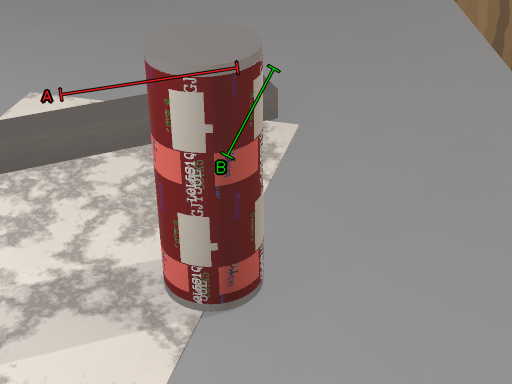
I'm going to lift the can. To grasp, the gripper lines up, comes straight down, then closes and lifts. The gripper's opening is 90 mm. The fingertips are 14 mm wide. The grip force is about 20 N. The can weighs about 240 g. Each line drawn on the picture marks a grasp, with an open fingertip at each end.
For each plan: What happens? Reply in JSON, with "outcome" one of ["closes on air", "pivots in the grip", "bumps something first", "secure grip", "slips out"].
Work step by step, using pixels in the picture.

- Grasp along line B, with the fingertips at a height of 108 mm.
Open fingertips: (227, 155) and (273, 68)
Way in: clear.
The fingers overlap it by 26 mm from their tips.
They meet a corner or a slope.
That's too steep for friction to hold.
Answer: {"outcome": "slips out"}
